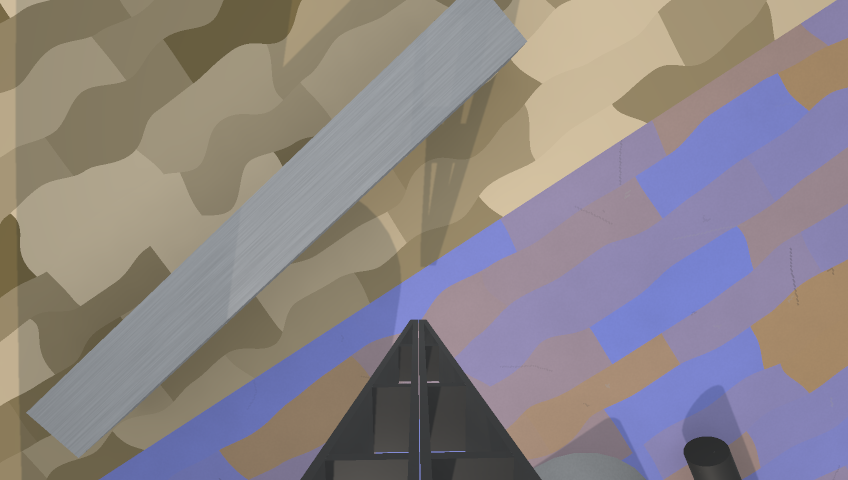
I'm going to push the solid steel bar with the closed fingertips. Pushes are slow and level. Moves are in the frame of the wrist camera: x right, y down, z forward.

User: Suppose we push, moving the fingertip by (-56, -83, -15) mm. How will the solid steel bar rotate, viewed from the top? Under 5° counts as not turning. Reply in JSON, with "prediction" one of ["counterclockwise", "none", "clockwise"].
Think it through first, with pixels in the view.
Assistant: The push goes from (418, 327) to (241, 78).
In the view, it goes mostly up.
The center of mass is at (277, 230).
The push's line passes right of the center of mass.
Pushing up, right of the center of mass, turns it counterclockwise.
Answer: {"prediction": "counterclockwise"}

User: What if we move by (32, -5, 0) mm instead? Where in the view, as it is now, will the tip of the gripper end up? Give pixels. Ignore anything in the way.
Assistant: (509, 314)
